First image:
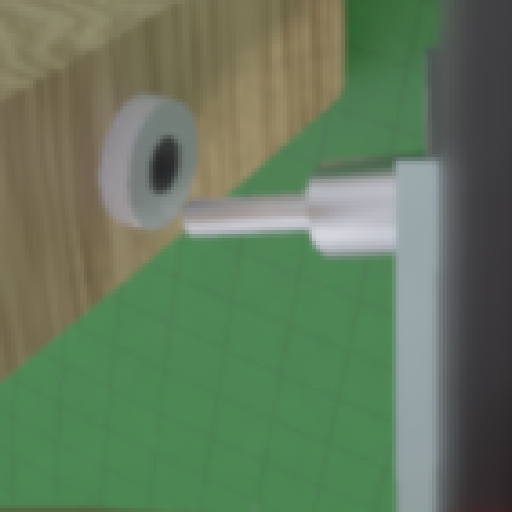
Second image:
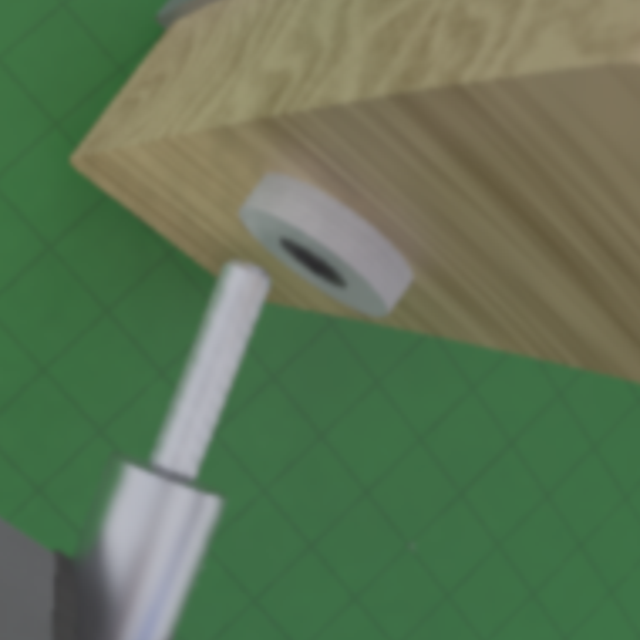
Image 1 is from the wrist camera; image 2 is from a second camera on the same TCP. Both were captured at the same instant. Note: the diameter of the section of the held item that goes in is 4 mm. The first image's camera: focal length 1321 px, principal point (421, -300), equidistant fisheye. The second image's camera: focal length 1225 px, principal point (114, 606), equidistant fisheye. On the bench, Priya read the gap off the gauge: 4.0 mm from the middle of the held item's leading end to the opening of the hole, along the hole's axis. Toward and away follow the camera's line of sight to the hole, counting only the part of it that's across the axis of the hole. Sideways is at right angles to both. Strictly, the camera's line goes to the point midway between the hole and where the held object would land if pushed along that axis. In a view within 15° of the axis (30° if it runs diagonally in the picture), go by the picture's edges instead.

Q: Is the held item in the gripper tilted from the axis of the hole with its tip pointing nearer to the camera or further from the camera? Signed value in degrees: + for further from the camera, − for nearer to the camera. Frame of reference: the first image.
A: +8
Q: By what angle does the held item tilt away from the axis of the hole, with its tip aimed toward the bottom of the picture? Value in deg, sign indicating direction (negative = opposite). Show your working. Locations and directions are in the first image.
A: Tip at (189, 218)
20 mm back along its center line: (348, 208)
If it were straight, that would be at (355, 255)
The difference has a component of 44.7 px toward the top of the picture
At about 9.51 px/mm, that's 44.7 / 9.51 = 4.7 mm
Its rear end leans asin(4.7 / 20) = 14° that way, so its tip points toward the bottom of the picture
Answer: +14
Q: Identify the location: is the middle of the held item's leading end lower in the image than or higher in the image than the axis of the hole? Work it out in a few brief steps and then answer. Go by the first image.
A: Tip at (189, 218), hole at (164, 165)
Gap along the axis ≈ 4.0 mm
Pushed straight in, it lands at (158, 210)
Its miss has a component of 45.3 px toward the bottom of the picture
Scale that way ≈ 8.84 px/mm
Offset = 45.3 / 8.84 = 5.1 mm
Answer: lower
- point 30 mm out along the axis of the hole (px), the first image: (416, 217)
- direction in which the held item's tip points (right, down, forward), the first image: [-0.90, 0.23, 0.37]
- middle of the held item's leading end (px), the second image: (250, 266)
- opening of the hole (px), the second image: (313, 262)
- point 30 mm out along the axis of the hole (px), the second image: (102, 557)
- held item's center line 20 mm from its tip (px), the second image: (161, 498)
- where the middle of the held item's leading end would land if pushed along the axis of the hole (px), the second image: (278, 227)
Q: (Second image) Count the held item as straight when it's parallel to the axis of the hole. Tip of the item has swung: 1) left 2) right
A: 1
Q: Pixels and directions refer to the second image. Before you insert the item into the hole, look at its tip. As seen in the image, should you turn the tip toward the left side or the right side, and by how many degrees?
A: The right side, 15 degrees
